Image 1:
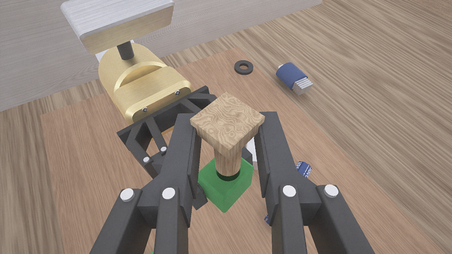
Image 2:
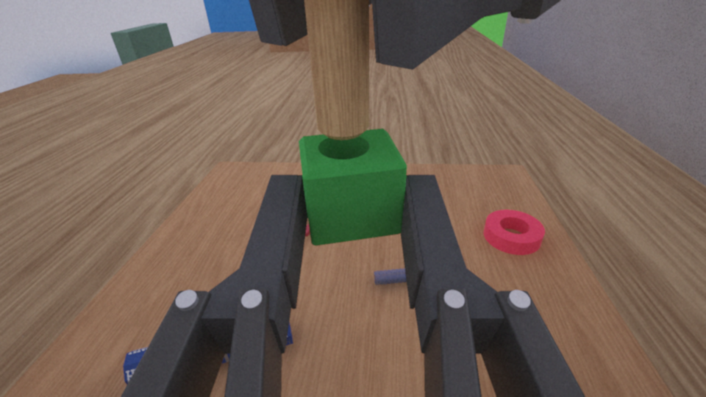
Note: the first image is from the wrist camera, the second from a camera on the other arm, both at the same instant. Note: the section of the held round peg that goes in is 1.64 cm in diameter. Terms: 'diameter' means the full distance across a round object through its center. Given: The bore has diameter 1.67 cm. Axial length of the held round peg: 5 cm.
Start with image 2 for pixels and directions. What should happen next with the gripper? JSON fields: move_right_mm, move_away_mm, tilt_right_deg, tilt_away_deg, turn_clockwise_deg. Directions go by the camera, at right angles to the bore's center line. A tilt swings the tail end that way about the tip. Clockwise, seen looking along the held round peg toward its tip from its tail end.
{"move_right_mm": -0.1, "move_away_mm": -0.1, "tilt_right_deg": 0, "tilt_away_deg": 0, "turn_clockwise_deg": 0}
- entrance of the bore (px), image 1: [228, 169]
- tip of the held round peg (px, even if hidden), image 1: [227, 165]
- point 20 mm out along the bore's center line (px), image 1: [227, 154]
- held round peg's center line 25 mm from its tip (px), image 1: [227, 145]
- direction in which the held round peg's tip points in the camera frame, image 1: [0.01, 0.61, 0.80]
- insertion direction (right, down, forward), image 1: [0.02, 0.61, 0.80]
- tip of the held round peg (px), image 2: [343, 130]
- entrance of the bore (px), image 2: [343, 146]
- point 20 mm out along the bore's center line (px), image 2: [341, 85]
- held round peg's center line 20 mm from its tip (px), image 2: [340, 65]
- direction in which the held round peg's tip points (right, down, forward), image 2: [0.03, 0.80, 0.60]
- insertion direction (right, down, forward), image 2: [0.02, 0.80, 0.60]
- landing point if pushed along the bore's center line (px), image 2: [344, 146]
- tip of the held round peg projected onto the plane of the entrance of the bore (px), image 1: [228, 169]
